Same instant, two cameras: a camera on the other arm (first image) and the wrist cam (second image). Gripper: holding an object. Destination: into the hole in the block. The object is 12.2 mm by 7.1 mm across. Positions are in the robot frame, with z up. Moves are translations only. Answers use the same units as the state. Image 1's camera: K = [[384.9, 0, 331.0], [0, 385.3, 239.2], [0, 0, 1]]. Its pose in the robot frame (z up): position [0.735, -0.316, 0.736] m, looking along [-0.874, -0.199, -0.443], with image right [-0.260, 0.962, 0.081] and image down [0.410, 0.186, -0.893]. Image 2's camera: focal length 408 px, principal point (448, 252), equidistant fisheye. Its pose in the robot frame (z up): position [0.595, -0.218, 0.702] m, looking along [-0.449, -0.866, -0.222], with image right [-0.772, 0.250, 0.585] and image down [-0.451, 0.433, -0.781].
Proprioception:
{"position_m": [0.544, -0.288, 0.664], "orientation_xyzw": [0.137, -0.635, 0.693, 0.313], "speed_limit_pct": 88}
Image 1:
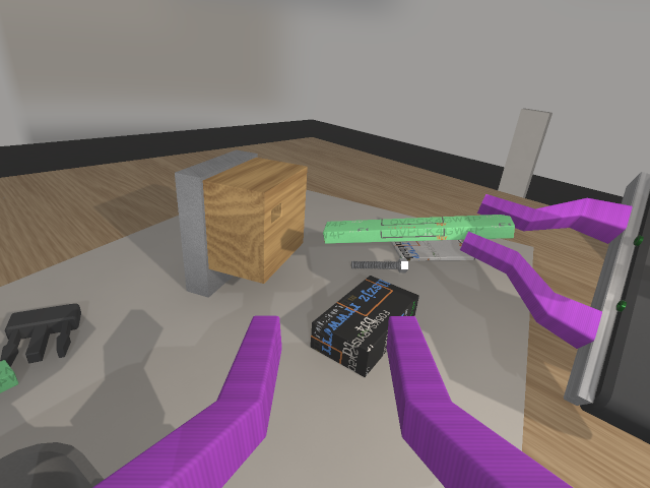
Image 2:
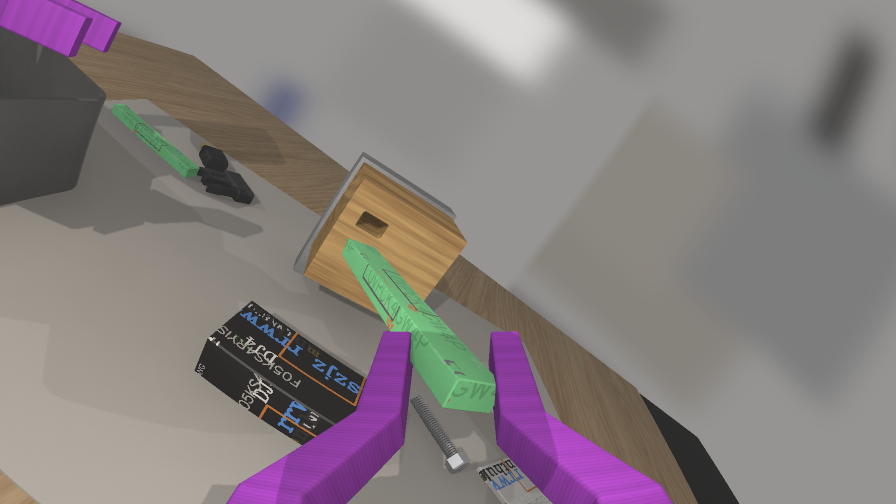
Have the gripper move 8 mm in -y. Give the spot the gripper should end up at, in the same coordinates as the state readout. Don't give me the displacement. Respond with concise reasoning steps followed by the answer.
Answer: Now at [0.544, -0.288, 0.664]
Move by [0.000, -0.008, 0.000]
x: 0.544 + 0.000 = 0.544
y: -0.288 - 0.008 = -0.296
z: 0.664 + 0.000 = 0.664
Final answer: [0.544, -0.296, 0.664]
